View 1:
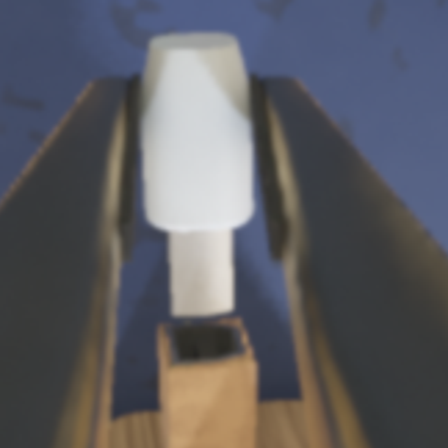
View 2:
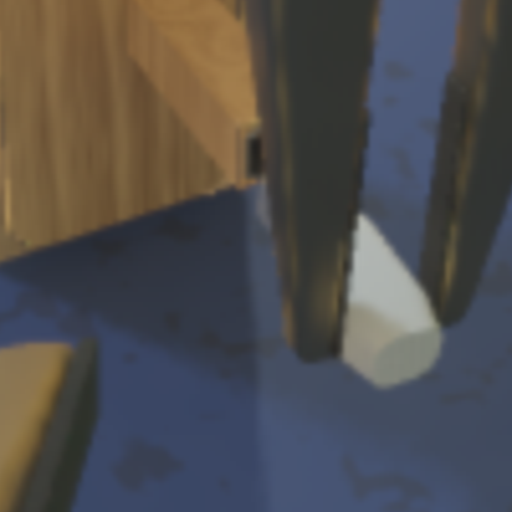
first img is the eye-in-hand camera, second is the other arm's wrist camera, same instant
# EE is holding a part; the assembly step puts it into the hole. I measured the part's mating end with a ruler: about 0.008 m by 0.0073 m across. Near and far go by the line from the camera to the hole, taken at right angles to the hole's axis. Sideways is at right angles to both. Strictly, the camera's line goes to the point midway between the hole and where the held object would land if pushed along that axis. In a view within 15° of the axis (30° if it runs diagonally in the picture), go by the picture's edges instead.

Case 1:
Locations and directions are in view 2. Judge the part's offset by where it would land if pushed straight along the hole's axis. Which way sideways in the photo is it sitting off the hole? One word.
left
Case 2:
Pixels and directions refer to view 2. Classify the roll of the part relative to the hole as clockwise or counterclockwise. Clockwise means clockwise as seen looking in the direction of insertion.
Clockwise
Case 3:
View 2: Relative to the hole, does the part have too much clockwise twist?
Yes.
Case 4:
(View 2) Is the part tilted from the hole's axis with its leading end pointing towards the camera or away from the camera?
Towards
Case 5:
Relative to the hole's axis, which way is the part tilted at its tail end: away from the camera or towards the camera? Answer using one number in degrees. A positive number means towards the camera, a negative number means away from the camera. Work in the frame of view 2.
-5
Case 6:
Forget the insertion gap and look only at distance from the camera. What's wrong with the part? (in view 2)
Too far from the camera.
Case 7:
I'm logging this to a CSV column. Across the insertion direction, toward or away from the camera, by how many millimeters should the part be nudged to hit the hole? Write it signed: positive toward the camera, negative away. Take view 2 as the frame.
4.1
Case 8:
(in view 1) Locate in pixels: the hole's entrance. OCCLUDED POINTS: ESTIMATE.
(205, 342)
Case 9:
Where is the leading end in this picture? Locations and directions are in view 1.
(202, 303)
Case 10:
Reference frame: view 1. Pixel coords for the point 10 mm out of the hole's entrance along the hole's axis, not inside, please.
(204, 271)
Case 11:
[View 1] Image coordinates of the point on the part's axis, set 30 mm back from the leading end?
(194, 72)
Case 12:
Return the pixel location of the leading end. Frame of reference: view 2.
(281, 188)
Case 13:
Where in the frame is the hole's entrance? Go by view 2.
(273, 148)
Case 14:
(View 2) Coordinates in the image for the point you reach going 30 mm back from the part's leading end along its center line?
(391, 337)
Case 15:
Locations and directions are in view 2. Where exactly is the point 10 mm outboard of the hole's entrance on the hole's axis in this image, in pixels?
(308, 190)
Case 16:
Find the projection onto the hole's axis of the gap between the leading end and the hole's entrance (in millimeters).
2.9 mm
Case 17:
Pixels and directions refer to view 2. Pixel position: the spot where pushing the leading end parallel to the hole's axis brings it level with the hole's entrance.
(271, 176)
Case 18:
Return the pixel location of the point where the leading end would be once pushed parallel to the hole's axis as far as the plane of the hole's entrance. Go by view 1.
(202, 322)
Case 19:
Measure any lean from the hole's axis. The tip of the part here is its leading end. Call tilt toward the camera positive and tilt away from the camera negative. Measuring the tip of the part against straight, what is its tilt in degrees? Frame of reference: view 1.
+5°
